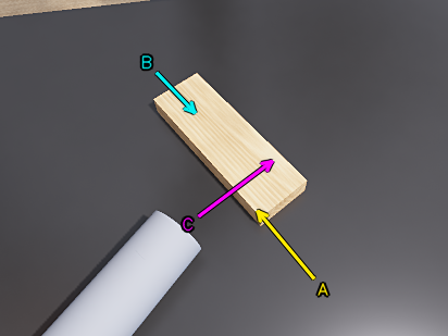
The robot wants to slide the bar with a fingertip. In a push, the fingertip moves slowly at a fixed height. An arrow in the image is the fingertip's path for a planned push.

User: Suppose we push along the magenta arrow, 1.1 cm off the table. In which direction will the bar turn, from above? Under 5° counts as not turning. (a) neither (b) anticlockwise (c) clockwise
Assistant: b
